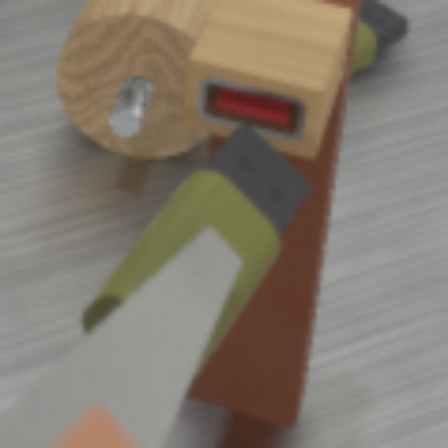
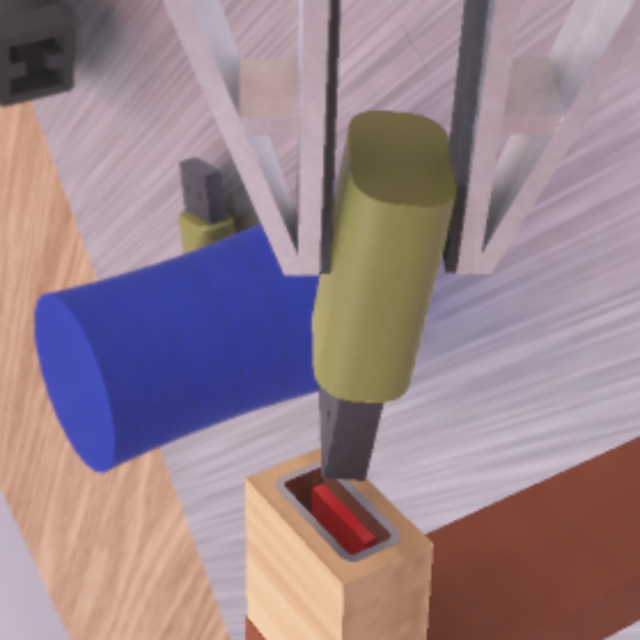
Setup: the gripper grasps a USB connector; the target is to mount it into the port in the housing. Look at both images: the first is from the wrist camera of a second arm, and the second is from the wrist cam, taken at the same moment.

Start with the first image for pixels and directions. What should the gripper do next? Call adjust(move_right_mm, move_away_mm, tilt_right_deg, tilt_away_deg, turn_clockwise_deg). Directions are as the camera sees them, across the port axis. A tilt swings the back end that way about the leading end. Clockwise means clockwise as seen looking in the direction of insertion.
adjust(-4.9, -2.4, 10, -4, -31)
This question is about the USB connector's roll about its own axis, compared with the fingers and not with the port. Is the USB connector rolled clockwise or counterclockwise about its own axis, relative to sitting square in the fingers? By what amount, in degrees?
clockwise, 1 degree
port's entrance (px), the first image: [251, 109]
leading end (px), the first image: [270, 161]
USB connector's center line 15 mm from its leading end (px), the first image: [219, 232]
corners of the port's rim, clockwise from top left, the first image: [206, 81], [300, 104], [295, 137], [203, 114]
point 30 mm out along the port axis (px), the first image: [187, 262]
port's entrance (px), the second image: [336, 509]
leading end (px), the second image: [341, 436]
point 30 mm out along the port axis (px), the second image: [342, 258]
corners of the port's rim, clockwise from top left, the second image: [281, 483], [323, 466], [394, 537], [350, 556]
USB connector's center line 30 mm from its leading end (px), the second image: [389, 210]
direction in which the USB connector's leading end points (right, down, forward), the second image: [-0.11, 0.78, 0.62]
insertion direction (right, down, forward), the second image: [0.01, 0.87, 0.50]
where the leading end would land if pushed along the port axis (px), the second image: [340, 474]
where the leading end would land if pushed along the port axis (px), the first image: [279, 137]
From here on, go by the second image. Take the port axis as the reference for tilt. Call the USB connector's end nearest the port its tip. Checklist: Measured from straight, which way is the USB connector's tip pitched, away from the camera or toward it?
The tip is pitched 8° away from the camera.
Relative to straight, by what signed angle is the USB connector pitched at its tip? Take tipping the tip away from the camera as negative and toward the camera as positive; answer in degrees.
-8°
